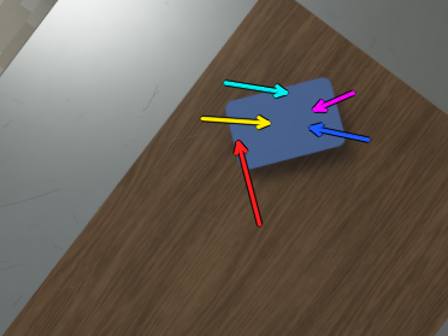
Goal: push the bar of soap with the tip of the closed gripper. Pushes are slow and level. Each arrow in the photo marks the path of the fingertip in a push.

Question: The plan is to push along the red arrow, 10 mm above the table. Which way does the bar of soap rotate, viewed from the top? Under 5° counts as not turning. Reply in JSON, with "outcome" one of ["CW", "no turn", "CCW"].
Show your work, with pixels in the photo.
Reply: The push goes from [259, 224] to [238, 142].
In the photo, it goes mostly up.
The center of mass is at [283, 123].
The push's line passes left of the center of mass.
Pushing up, left of the center of mass, turns it clockwise.
Answer: {"outcome": "CW"}
